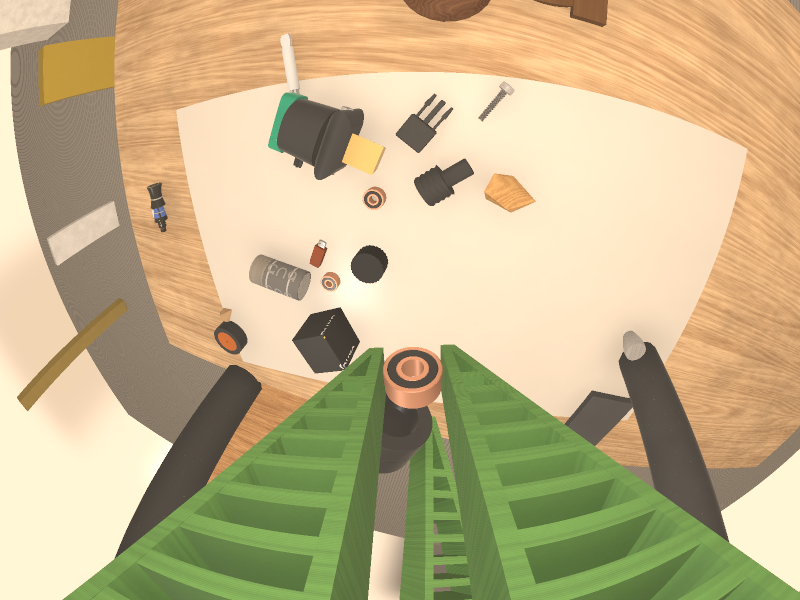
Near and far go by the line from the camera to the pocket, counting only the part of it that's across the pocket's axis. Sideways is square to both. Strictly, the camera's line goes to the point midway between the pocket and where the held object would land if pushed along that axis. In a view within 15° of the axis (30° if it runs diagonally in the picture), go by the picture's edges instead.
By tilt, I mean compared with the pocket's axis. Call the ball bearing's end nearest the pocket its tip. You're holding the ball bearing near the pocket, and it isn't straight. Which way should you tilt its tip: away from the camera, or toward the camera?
toward

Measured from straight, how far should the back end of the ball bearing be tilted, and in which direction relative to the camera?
10°, away from the camera

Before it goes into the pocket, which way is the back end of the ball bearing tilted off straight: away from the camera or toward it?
The back end is tilted 10° toward the camera.

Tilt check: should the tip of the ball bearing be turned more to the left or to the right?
left

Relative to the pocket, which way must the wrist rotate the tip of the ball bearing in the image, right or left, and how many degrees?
Left, 19 degrees
